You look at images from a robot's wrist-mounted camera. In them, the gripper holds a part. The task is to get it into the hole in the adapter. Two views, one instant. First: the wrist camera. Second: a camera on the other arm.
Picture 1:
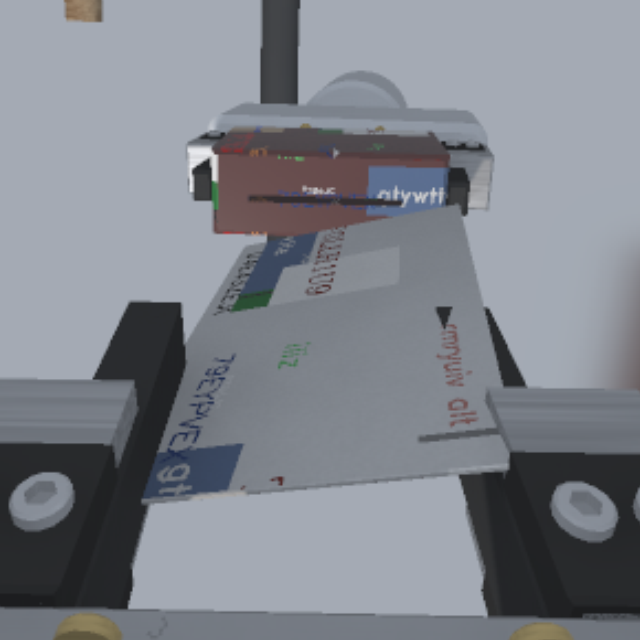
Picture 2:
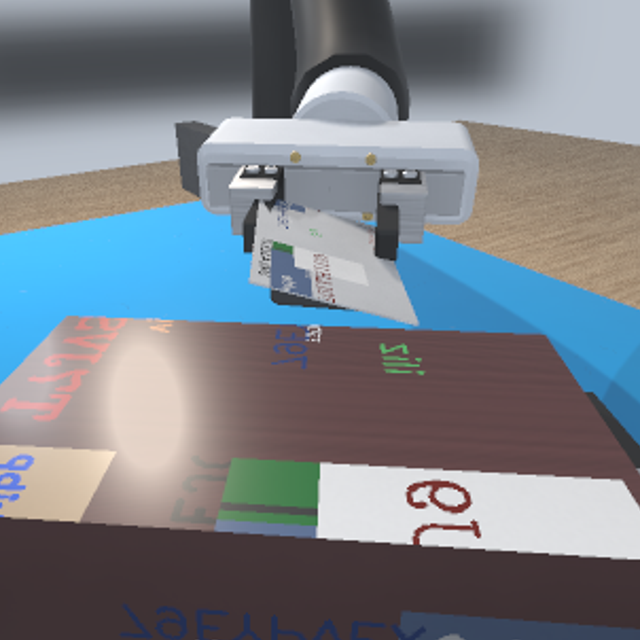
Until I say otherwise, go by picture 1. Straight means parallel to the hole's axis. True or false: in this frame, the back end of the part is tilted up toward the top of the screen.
False
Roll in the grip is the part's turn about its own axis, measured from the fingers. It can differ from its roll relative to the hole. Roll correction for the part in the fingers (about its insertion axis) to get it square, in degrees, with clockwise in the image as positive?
16°
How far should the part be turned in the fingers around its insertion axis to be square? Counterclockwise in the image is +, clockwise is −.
-16°
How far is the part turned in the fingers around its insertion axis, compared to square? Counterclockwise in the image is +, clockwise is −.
16°
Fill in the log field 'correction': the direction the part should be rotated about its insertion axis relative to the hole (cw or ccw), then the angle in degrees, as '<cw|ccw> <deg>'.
cw 16
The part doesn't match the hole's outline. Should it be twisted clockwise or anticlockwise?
clockwise
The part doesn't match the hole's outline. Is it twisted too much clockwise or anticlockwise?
anticlockwise
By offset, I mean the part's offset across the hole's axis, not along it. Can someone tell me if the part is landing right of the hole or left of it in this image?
It's landing right of it.
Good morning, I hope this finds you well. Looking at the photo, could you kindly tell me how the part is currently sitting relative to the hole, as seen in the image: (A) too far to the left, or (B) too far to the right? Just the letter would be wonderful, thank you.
B
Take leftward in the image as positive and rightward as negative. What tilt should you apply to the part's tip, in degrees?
5°
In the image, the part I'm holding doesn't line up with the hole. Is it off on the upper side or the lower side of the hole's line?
upper
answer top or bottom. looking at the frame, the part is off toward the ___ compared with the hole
top
